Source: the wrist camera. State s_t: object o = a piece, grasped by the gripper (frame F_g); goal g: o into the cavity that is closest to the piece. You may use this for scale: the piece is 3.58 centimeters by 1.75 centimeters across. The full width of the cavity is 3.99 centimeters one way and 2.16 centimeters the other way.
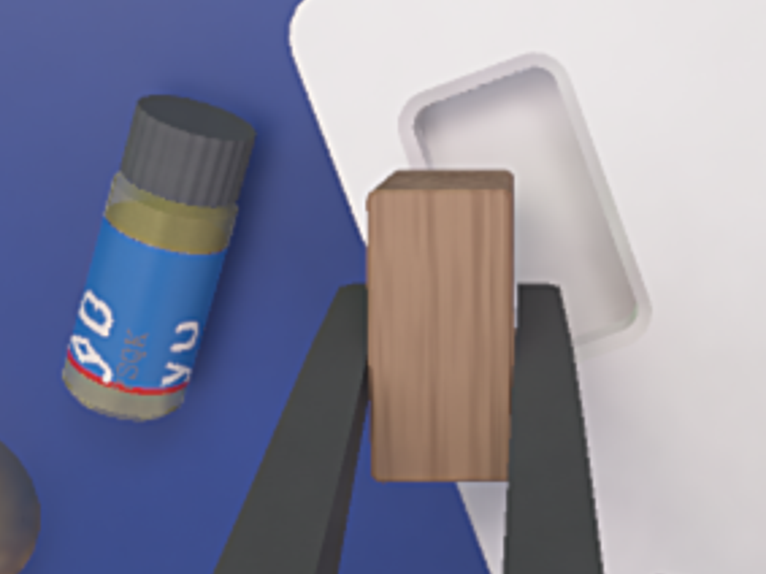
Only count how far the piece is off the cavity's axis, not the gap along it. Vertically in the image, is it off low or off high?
Low
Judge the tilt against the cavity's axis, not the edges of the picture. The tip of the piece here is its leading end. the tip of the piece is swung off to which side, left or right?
left
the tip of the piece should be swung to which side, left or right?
right
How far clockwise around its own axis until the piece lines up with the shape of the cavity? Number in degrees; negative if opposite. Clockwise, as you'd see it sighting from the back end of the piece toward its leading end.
-20
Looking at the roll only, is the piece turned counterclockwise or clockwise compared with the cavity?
Clockwise
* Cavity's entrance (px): [525, 219]
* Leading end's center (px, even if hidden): [453, 295]
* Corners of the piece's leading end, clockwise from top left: [393, 173], [510, 172], [511, 414], [397, 414]
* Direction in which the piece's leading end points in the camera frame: [-0.02, -0.14, 0.99]
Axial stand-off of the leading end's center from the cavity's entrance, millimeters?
Can't tell exactly when looking along the axis: about 0 to 8 mm. A side view would settle it.
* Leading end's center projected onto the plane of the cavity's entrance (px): [453, 294]
